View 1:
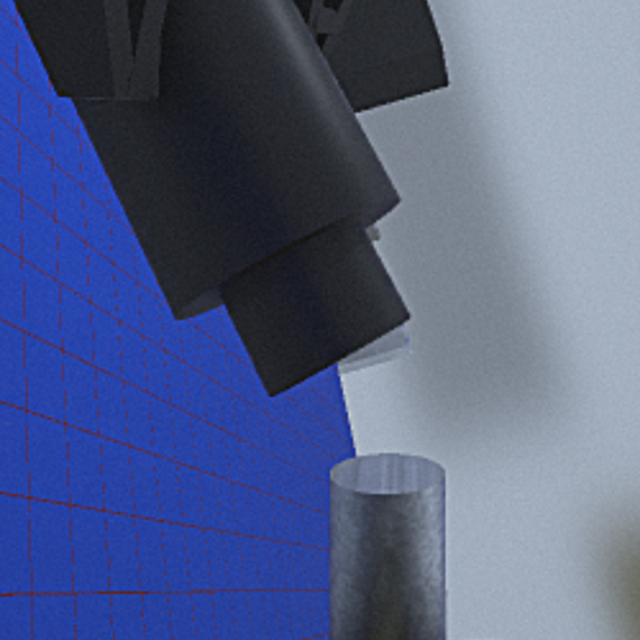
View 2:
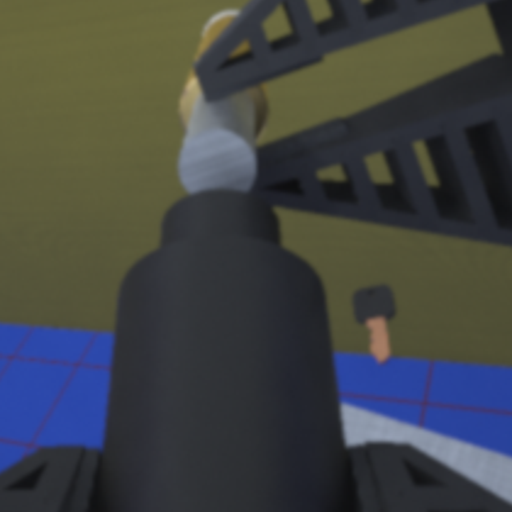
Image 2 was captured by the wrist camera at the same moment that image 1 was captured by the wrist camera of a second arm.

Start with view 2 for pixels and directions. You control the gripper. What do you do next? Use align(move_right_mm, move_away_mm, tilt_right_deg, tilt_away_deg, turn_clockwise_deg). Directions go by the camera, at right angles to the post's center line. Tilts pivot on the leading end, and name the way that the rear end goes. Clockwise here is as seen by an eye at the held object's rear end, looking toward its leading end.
align(-1.6, -5.0, -6, -29, 0)
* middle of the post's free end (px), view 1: [387, 472]
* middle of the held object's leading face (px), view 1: [342, 357]
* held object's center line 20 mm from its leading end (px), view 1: [263, 202]
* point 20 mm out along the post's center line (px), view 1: [387, 290]
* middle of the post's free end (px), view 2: [217, 167]
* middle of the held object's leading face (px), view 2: [220, 227]
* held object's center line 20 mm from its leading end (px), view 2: [222, 353]
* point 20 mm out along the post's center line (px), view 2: [211, 213]
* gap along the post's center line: 12.4 mm
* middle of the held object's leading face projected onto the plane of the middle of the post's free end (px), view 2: [223, 197]
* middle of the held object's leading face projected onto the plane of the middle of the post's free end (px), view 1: [341, 470]
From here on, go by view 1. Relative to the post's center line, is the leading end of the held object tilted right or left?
right
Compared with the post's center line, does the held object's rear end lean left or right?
left
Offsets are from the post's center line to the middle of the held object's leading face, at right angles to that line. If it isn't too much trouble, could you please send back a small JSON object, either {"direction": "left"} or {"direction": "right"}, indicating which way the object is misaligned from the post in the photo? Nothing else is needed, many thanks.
{"direction": "left"}
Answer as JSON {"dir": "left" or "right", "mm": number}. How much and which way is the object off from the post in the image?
{"dir": "left", "mm": 5.1}
